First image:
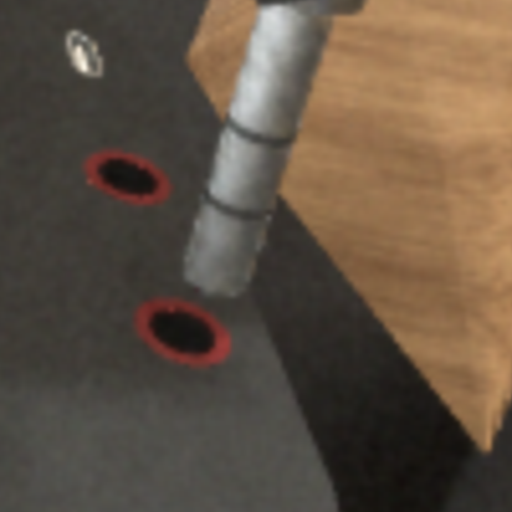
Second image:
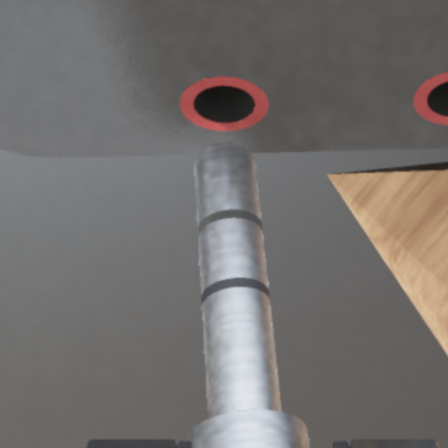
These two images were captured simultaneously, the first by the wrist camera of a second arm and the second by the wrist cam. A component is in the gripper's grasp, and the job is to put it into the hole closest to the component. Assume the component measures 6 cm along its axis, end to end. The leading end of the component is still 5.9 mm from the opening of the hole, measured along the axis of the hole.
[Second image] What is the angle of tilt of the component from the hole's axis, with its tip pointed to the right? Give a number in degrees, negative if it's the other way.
-5

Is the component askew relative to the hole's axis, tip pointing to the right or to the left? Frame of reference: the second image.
Left

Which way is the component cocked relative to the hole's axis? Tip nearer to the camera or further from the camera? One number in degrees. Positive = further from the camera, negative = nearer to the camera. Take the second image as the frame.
3

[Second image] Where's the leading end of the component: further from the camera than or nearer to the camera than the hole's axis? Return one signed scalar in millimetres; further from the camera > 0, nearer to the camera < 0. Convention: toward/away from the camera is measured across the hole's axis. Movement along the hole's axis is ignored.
1
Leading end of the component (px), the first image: (212, 284)
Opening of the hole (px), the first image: (182, 331)
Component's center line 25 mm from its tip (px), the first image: (287, 42)
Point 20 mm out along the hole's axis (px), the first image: (253, 160)
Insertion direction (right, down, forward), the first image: [-0.27, 0.80, 0.54]
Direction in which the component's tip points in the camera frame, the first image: [-0.21, 0.85, 0.48]
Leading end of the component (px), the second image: (224, 155)
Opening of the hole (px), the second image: (224, 104)
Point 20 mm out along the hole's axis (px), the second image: (219, 271)
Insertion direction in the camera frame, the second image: [0.00, -0.74, 0.67]
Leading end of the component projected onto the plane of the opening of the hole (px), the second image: (225, 110)
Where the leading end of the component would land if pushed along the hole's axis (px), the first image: (192, 332)

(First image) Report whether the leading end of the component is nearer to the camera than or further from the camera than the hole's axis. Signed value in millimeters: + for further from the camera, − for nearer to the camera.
1

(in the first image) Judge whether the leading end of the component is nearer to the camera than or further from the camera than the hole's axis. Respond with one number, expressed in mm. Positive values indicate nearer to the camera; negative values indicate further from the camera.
-1
